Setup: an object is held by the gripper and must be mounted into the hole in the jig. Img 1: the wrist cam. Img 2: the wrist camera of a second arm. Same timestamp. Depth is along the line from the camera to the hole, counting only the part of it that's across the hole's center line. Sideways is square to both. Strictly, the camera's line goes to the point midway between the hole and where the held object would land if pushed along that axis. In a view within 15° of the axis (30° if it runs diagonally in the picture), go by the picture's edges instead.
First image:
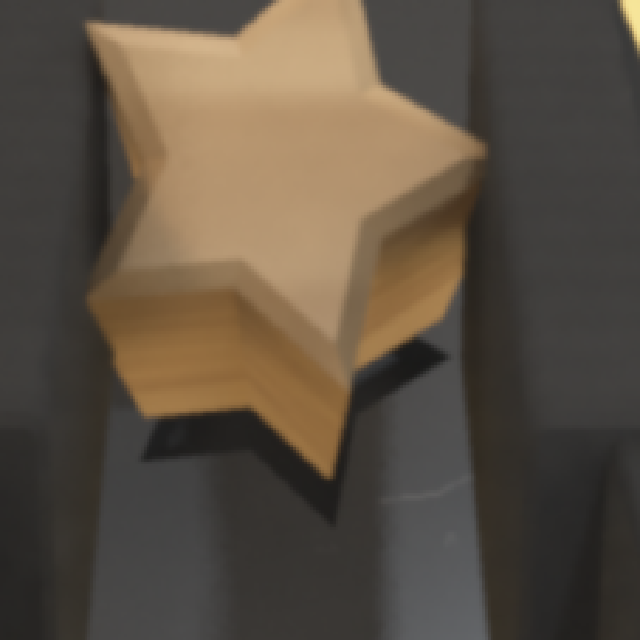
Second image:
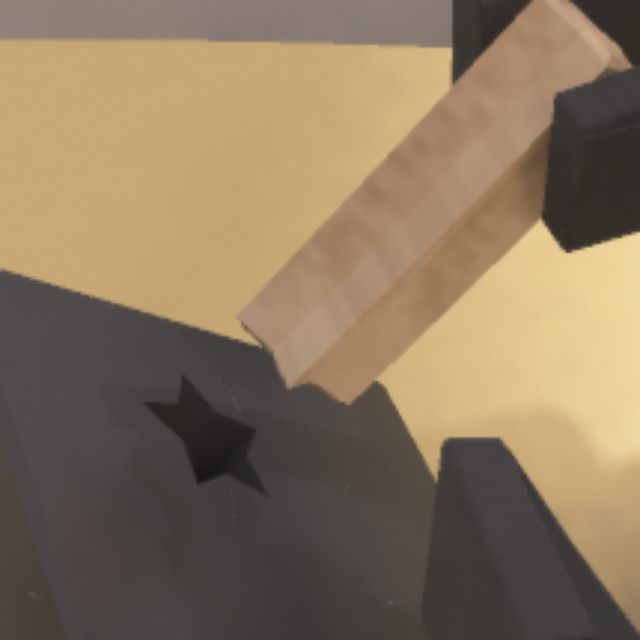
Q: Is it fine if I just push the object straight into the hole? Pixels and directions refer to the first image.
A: Yes. It's lined up and straight, so guide it straight in.
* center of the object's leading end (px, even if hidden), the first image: (278, 320)
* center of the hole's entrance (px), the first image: (280, 357)
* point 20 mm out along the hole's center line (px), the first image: (279, 328)
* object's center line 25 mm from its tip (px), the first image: (277, 274)
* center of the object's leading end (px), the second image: (290, 354)
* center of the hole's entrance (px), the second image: (210, 436)
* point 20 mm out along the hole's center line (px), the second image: (288, 358)
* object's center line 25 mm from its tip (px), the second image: (397, 246)
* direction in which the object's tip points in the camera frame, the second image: [-0.59, 0.65, 0.47]
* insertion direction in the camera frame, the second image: [-0.59, 0.65, 0.47]
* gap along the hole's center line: 20.9 mm
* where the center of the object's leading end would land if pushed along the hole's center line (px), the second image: (208, 436)
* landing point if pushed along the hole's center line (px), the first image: (279, 351)
